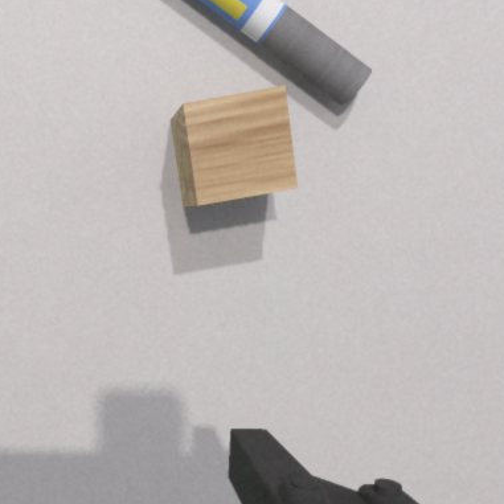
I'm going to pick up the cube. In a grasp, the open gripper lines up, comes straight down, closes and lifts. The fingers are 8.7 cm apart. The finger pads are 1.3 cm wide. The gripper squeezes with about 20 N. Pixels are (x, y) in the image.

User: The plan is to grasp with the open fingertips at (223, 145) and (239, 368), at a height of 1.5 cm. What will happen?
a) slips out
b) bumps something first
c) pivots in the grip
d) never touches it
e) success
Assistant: b
